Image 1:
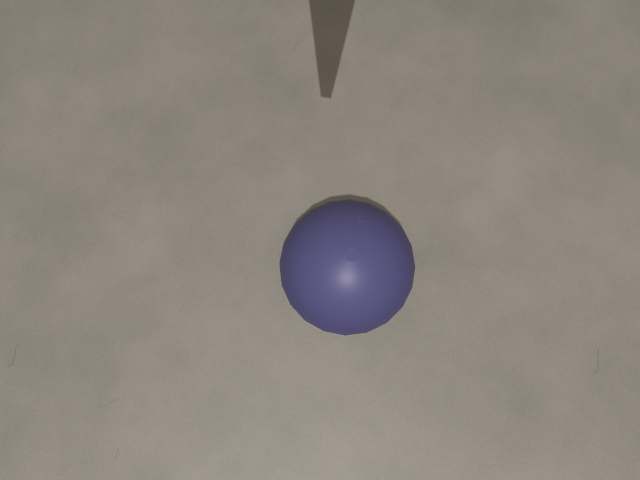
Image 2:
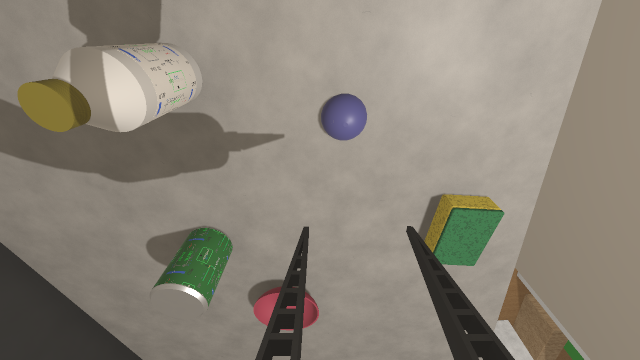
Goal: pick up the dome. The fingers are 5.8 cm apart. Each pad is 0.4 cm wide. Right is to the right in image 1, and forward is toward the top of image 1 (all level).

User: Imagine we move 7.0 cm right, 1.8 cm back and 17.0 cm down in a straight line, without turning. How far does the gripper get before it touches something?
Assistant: All the way
